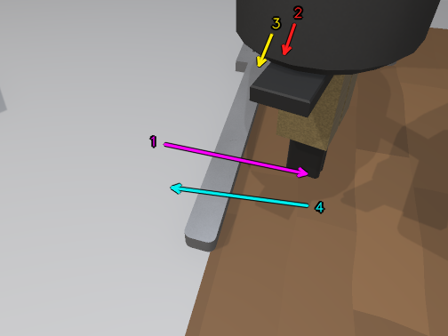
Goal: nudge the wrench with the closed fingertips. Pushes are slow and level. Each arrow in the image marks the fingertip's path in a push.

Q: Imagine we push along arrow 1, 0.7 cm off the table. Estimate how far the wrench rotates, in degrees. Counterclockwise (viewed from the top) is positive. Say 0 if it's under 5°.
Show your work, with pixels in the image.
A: The push goes from (165, 144) to (306, 173).
In the image, it goes mostly right.
The center of mass is at (243, 110).
The push's line passes below the center of mass.
Pushing right, below the center of mass, turns it counterclockwise.
Answer: 32
